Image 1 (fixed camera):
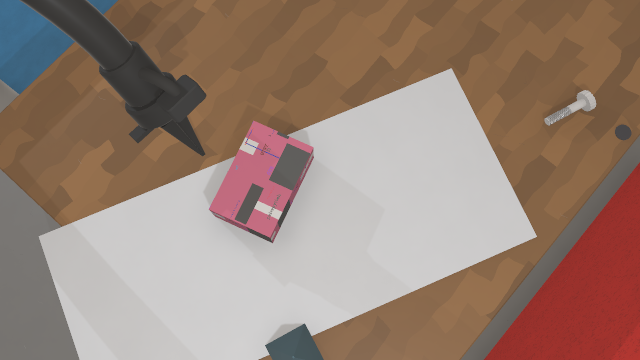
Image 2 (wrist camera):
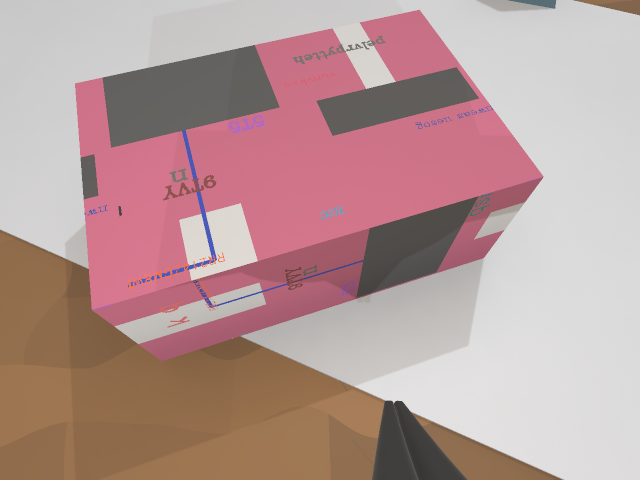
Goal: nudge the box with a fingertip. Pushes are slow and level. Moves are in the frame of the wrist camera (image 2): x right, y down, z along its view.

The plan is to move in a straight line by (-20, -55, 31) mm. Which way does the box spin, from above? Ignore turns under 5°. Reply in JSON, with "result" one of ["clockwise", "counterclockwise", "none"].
{"result": "none"}

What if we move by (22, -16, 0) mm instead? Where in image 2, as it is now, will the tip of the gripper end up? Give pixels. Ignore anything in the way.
(475, 366)

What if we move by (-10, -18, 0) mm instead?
(355, 357)

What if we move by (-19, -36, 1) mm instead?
(322, 290)

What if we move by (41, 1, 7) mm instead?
(533, 420)

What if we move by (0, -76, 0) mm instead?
(392, 140)
